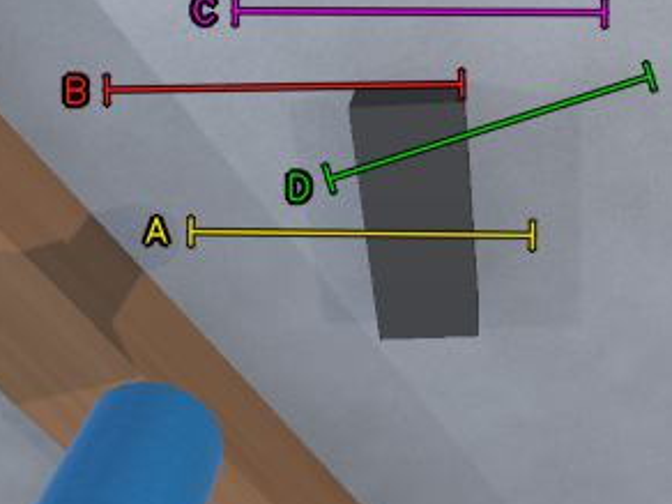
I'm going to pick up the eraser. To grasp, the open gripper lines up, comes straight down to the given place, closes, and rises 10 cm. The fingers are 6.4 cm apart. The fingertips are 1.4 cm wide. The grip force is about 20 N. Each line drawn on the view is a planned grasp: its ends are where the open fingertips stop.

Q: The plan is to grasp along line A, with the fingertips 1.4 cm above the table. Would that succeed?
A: No.
